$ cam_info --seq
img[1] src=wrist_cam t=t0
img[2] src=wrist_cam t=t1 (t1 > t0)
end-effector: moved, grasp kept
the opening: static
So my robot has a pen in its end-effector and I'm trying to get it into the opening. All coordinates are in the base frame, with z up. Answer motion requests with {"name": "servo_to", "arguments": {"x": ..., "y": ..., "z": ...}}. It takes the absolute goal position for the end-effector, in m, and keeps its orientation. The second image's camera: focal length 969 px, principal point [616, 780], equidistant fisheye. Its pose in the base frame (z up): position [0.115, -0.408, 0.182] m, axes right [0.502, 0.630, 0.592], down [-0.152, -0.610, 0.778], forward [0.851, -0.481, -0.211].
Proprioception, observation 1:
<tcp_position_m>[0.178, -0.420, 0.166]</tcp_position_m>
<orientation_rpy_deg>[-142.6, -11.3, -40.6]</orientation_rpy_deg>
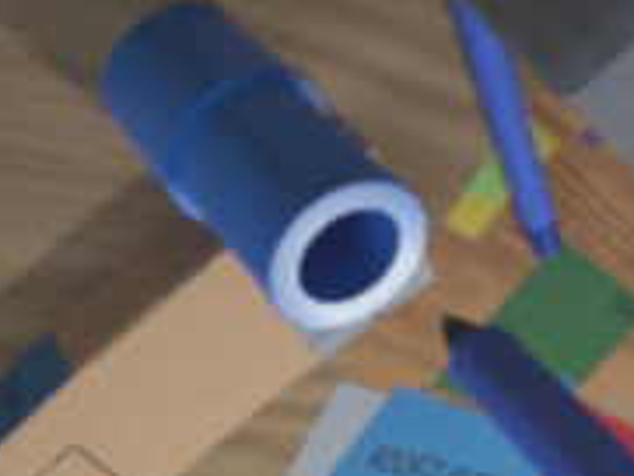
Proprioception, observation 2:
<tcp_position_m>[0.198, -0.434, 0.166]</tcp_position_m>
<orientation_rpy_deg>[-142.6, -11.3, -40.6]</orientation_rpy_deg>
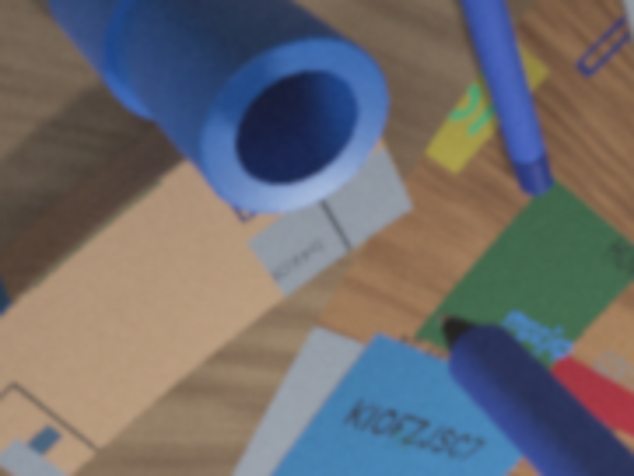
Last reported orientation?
[-142.6, -11.3, -40.6]
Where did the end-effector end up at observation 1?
[0.178, -0.420, 0.166]
